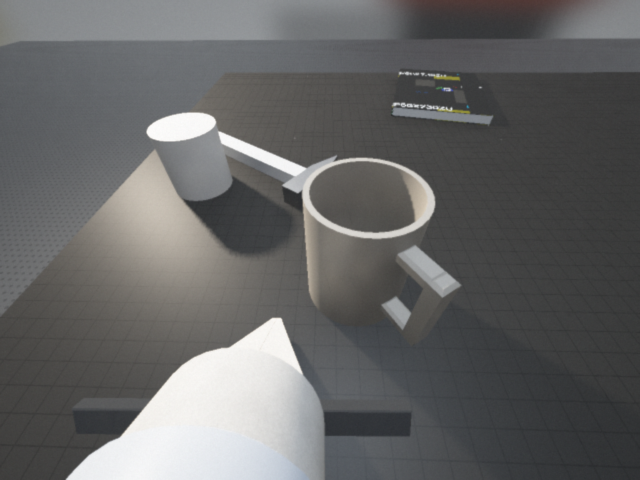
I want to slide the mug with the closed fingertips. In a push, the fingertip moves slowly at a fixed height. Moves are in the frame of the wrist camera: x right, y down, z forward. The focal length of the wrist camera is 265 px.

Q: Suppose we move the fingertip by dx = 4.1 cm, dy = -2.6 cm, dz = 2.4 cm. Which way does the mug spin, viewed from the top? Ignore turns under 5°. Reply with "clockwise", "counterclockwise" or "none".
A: clockwise

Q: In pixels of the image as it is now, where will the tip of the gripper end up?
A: [336, 278]

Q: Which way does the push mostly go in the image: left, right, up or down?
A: right

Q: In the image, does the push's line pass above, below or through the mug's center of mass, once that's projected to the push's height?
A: Above it
